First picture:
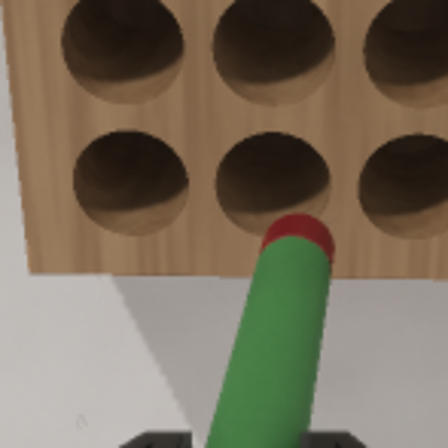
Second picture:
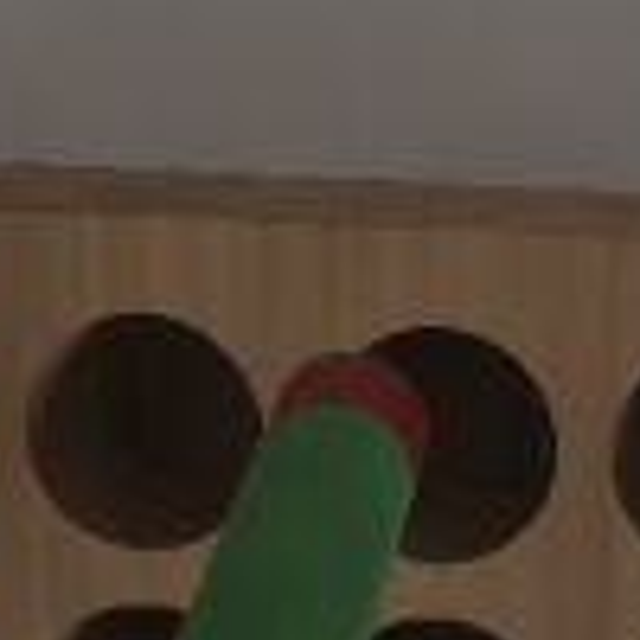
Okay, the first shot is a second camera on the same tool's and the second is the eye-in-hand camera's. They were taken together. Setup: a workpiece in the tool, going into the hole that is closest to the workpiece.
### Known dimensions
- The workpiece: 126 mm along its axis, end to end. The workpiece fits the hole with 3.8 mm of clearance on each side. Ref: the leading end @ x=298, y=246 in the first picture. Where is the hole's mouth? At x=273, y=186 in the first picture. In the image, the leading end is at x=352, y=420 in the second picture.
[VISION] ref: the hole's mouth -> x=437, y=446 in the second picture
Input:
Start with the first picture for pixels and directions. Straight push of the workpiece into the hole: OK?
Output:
No. Swing the workpiece's back end 4° right and 11° to the far side, pivoting on its leading end. Shift the workpiece 4 mm left and 4 mm to the near side. Then guide it straight in.

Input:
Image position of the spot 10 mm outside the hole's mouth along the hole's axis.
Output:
x=271, y=215

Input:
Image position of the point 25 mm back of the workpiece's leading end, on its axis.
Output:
x=287, y=302

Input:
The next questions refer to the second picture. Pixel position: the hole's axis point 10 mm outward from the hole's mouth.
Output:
x=416, y=468

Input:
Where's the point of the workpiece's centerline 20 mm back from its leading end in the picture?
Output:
x=318, y=518

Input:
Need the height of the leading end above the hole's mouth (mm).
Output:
13

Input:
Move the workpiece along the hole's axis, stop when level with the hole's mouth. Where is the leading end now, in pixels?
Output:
x=382, y=395

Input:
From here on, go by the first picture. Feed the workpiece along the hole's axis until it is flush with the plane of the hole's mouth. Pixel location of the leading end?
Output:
x=299, y=208
